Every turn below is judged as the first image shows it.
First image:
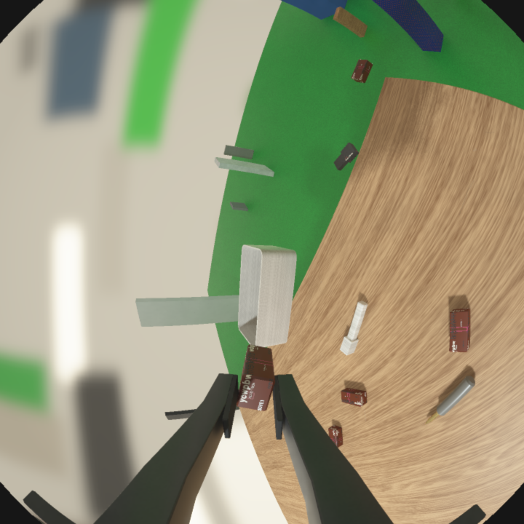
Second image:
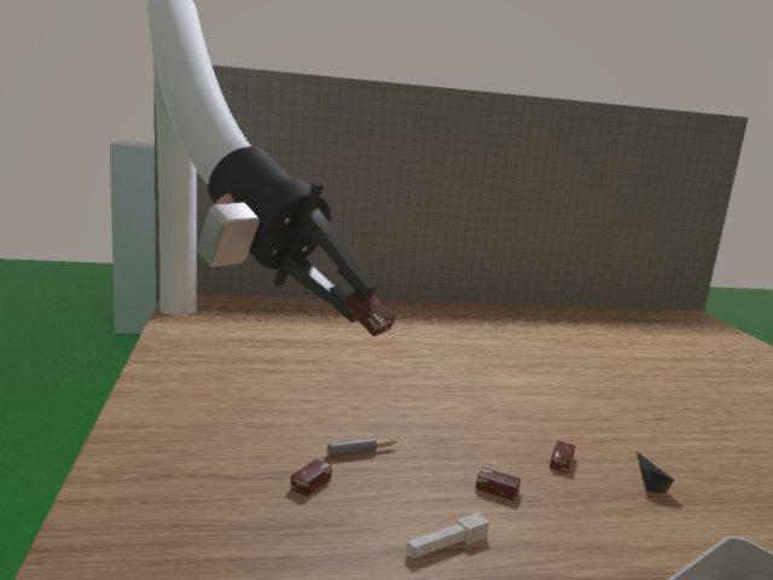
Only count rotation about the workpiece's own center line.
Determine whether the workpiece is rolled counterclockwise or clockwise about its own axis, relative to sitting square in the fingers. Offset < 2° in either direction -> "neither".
clockwise
